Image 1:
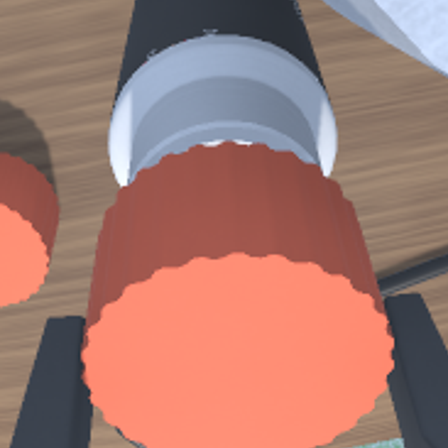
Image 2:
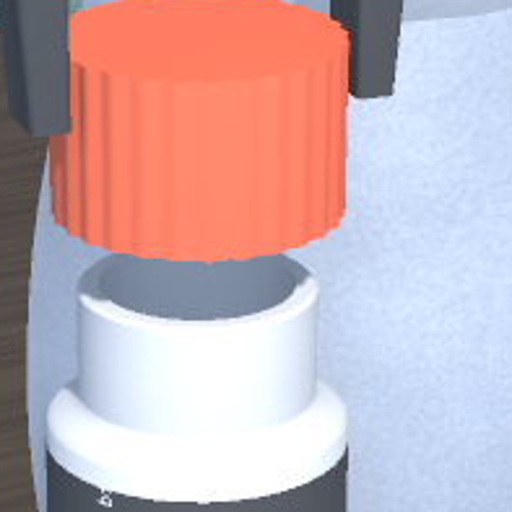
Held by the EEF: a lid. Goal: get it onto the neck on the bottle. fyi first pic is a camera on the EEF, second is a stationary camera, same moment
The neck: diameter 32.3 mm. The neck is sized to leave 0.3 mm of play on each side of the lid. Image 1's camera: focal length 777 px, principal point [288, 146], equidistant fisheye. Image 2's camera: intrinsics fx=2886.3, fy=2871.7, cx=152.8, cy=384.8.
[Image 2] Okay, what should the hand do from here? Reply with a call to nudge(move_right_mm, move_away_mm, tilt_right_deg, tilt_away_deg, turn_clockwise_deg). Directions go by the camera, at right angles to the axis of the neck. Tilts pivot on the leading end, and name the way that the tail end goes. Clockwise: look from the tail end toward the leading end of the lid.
nudge(0.0, 0.0, 0, 0, 0)
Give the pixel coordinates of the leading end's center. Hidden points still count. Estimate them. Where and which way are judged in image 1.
[230, 255]
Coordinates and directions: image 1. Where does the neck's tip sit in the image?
[227, 212]
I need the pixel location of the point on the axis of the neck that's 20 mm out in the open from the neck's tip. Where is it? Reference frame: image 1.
[233, 298]
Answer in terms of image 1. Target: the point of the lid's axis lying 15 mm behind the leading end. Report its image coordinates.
[235, 326]
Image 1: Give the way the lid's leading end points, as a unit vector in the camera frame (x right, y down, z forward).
[-0.10, -0.51, 0.85]
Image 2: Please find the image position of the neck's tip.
[197, 282]
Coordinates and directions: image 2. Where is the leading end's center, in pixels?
[197, 208]
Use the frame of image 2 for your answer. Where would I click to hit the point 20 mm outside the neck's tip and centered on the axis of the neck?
[197, 140]
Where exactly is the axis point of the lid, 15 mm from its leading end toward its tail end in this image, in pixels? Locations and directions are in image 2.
[198, 100]
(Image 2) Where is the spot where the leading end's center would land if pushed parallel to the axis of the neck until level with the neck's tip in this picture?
[197, 282]
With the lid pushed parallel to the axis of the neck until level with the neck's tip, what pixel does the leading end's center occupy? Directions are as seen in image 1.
[227, 212]
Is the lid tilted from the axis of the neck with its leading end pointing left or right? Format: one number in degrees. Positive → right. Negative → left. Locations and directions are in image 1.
0
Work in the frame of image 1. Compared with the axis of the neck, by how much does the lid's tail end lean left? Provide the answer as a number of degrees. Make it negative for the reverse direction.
0
